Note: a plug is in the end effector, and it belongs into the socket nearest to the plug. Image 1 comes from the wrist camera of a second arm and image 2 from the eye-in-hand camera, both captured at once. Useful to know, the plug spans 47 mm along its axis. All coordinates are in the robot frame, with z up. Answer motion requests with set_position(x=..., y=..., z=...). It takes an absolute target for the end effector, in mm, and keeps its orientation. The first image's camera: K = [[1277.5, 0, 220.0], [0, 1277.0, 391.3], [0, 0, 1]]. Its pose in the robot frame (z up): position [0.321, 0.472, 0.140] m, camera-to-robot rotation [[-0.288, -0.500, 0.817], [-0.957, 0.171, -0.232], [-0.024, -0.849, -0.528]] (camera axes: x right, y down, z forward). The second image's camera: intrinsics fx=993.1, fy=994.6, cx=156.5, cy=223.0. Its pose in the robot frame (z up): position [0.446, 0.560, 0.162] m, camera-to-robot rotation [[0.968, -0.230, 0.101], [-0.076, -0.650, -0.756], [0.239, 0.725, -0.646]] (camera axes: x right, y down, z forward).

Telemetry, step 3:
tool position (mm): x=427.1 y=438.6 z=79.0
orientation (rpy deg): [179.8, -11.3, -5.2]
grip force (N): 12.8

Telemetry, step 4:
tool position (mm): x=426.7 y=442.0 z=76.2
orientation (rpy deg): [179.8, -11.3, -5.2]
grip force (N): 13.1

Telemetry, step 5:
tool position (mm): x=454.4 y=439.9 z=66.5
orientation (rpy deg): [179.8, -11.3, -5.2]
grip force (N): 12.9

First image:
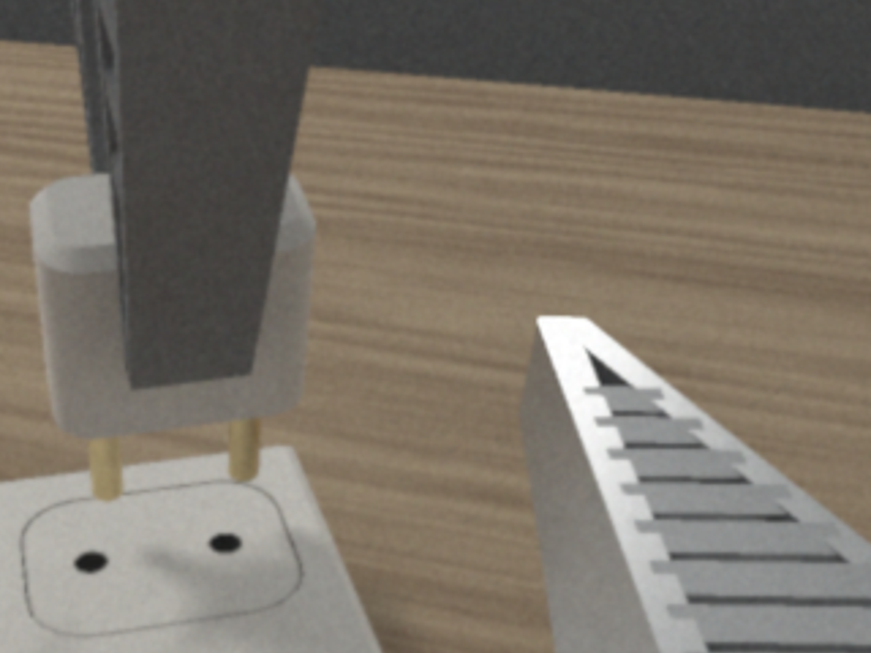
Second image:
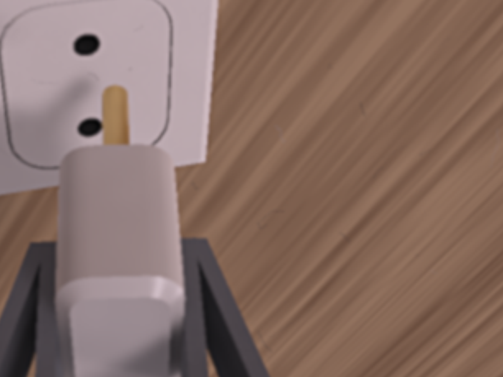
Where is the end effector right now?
x=454.4 y=439.9 z=66.5

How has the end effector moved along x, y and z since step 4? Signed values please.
x=27.7 y=-2.1 z=-9.7

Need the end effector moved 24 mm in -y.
set_position(x=454.4, y=415.9, z=66.5)
